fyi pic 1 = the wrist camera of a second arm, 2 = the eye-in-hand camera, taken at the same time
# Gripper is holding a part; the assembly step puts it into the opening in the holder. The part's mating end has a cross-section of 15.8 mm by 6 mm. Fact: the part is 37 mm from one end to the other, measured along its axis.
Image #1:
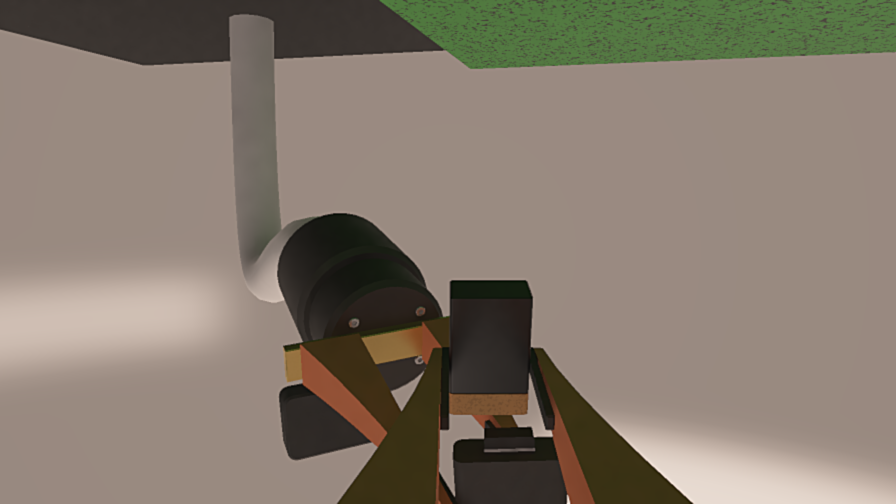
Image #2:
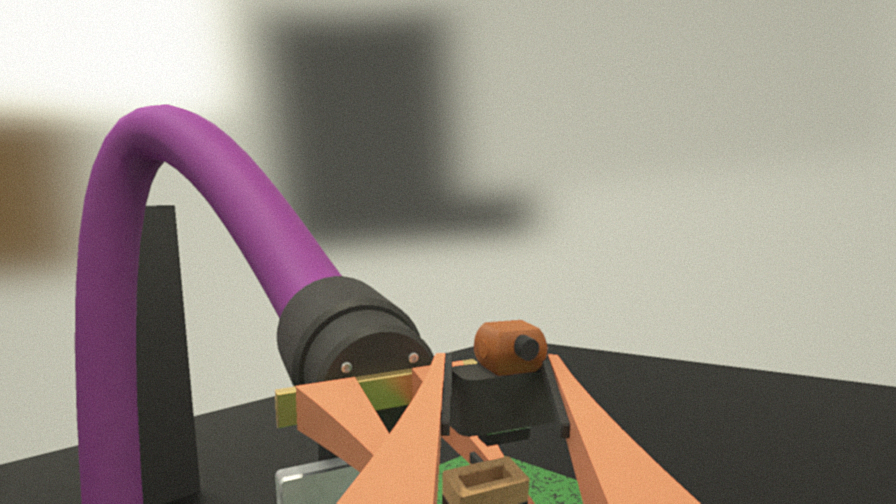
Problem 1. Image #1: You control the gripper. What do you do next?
Swing the part's back end 4° left and 3° to the far side, pivoting on its tip. Shift the part 7.0 mm left and 1.3 mm to the far side. Then guide it straight in.

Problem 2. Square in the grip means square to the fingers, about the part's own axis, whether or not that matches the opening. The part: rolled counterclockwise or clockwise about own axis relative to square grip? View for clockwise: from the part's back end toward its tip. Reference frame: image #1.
Counterclockwise
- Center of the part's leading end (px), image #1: [508, 432]
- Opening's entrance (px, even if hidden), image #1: [487, 401]
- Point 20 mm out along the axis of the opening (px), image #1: [486, 454]
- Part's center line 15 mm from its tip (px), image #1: [509, 472]
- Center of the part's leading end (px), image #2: [503, 439]
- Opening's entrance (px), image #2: [485, 475]
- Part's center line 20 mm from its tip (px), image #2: [507, 378]
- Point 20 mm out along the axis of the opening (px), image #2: [488, 417]
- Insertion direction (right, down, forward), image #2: [-0.03, 0.98, 0.21]
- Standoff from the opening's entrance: 10.1 mm
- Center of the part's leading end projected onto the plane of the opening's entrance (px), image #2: [502, 467]
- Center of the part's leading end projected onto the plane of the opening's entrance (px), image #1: [509, 405]

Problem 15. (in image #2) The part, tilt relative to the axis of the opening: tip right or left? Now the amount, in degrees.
1° left

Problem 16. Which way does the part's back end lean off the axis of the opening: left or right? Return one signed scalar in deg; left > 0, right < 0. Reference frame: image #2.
-1

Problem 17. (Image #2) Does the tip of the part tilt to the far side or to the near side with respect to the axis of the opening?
Near side

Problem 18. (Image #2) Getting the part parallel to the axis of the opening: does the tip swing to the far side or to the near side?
Far side
